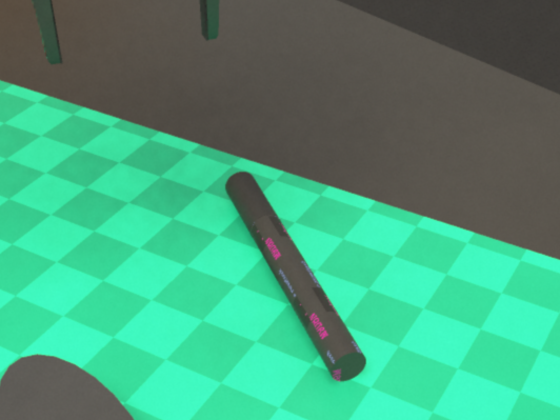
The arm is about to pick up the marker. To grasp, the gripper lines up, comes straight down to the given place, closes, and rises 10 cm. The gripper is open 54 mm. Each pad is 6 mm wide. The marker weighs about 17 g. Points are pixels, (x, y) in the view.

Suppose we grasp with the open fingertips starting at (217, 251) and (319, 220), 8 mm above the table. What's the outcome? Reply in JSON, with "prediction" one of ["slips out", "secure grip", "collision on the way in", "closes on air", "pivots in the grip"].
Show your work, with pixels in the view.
Way in: clear.
The fingers overlap it by 8 mm from their tips.
Width at the pads: 16 mm
Once gripped, the pads press on it about 5° from head-on.
Weight: about 17 g
Center of mass: (287, 264), 24 mm horizontally from the middle of where it's gripped
The pads can hold that.
Answer: {"prediction": "secure grip"}
